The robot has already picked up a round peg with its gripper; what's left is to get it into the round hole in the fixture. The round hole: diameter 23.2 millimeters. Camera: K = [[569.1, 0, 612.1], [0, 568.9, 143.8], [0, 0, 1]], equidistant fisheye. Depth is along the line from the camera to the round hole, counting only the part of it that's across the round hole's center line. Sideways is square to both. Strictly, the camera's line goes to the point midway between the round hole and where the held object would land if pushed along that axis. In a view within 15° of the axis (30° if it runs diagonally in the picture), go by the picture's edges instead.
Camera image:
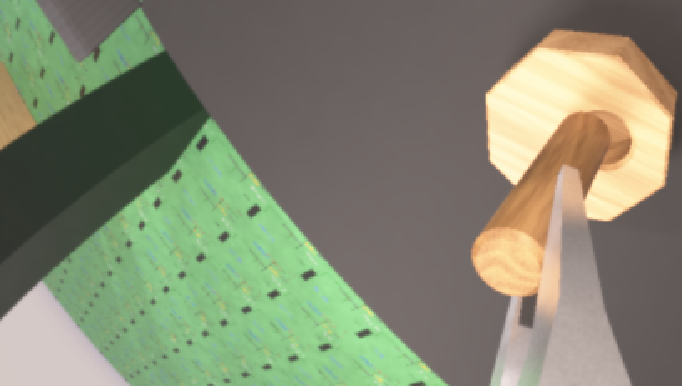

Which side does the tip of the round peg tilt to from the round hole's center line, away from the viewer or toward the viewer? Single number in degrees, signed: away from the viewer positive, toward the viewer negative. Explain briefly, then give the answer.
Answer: Tip at [585, 135]
50 mm back along its center line: [550, 193]
If it were straight, that would be at [550, 208]
The difference has a component of 12.5 px toward the viewer
At about 2.51 px/mm, that's 12.5 / 2.51 = 5.0 mm
Its tail end leans asin(5.0 / 50) = 6° that way, so its tip points away from the viewer
So: 6
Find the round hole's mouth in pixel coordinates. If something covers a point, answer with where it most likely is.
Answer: [601, 141]
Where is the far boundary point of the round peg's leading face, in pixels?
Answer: [577, 153]
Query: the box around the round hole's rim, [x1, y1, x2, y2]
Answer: [572, 115, 630, 167]
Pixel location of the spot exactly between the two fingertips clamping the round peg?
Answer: [551, 202]
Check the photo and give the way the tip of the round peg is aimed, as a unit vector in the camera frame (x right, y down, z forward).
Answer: [0.17, -0.38, 0.91]
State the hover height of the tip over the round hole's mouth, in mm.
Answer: 1.0 mm
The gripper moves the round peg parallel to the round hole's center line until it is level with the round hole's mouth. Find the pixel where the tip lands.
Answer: [585, 134]
